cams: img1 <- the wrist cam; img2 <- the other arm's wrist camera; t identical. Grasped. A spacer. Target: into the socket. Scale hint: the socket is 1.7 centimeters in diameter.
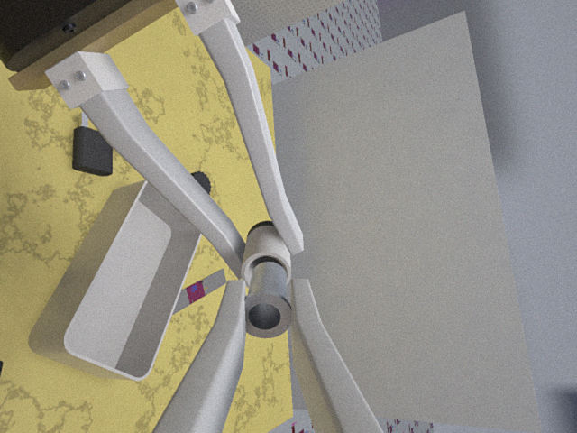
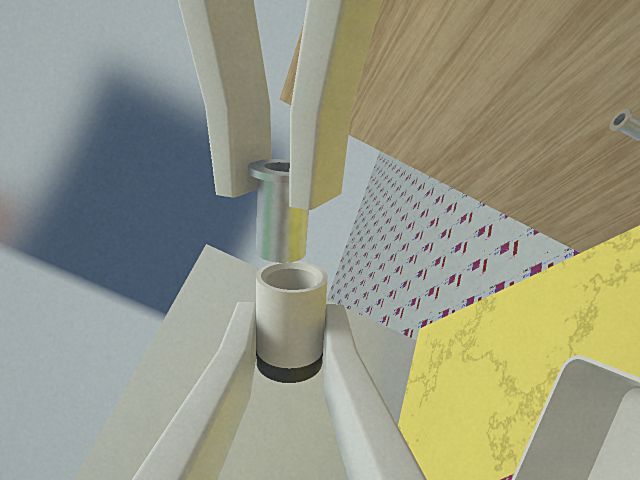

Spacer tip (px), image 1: [269, 276]
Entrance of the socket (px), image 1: [266, 273]
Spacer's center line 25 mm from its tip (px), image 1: [264, 313]
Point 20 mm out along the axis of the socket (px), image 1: [264, 300]
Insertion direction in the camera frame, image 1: [-0.02, -0.41, 0.91]
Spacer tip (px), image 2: [280, 252]
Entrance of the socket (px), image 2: [292, 275]
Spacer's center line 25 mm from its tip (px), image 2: [285, 172]
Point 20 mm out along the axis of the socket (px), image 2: [293, 216]
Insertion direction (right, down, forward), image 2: [-0.05, 0.93, 0.36]
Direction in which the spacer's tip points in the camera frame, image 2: [-0.08, 0.92, 0.37]
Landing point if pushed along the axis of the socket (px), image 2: [280, 279]
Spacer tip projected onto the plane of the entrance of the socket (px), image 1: [269, 265]

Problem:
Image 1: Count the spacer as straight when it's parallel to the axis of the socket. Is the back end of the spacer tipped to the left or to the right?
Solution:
left

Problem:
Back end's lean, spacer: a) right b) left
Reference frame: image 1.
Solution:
b

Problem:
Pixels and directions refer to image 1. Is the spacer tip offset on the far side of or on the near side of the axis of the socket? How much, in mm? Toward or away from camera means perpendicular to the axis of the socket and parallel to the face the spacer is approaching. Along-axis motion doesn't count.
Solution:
Near side, 4.6 mm

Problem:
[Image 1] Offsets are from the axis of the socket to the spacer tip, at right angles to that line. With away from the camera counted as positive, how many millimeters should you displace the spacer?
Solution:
4.6 mm

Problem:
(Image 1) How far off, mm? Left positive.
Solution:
-1.4 mm
